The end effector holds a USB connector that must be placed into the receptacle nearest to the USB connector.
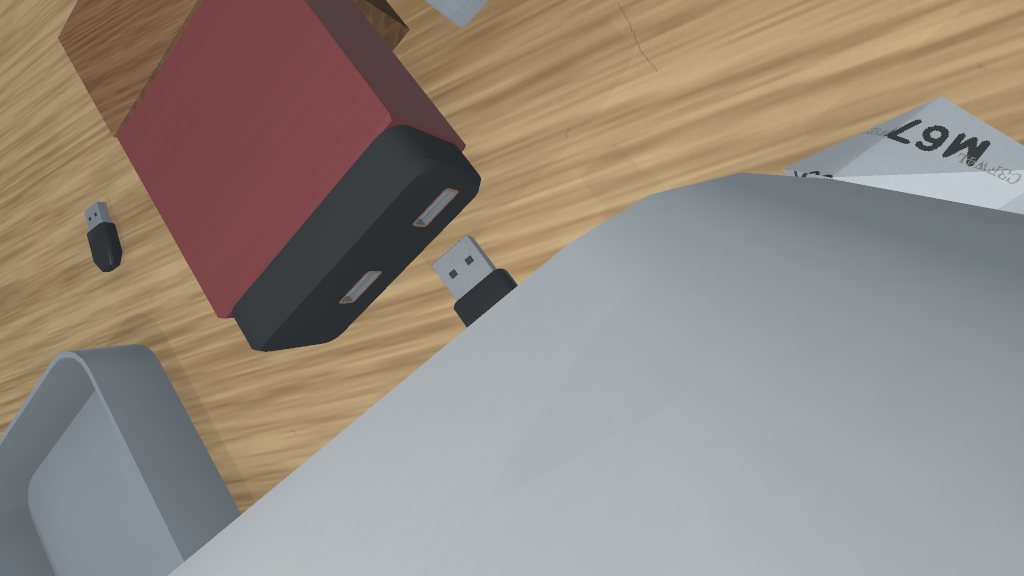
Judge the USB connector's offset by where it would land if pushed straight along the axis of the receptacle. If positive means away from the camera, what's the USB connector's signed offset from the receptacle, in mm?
+1.5 mm
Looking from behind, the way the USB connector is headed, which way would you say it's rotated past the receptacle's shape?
Clockwise.
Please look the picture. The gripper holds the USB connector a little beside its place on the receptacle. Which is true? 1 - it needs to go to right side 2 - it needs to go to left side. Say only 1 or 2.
1
